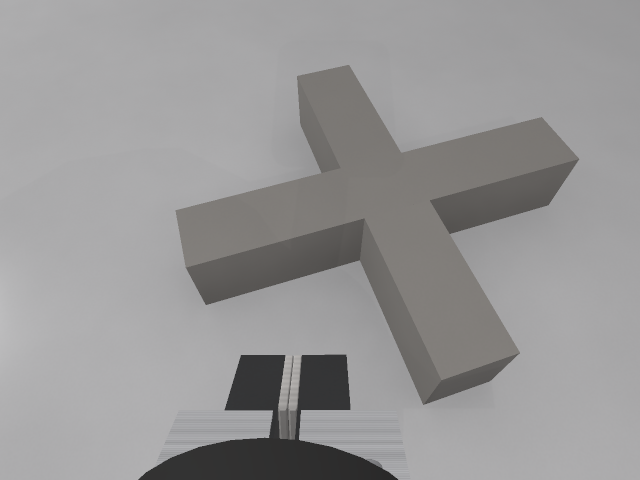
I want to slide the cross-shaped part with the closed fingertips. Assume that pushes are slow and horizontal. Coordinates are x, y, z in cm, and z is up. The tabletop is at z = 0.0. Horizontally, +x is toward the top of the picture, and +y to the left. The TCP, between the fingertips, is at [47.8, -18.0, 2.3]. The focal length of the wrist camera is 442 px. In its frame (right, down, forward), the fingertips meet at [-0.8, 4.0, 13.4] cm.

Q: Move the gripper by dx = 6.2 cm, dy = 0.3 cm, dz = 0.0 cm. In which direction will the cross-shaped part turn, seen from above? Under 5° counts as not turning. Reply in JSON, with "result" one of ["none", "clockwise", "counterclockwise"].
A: {"result": "clockwise"}

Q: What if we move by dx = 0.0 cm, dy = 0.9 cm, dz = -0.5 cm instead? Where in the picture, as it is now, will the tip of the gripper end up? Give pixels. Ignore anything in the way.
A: [265, 378]

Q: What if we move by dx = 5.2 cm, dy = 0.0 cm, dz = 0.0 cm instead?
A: [298, 232]
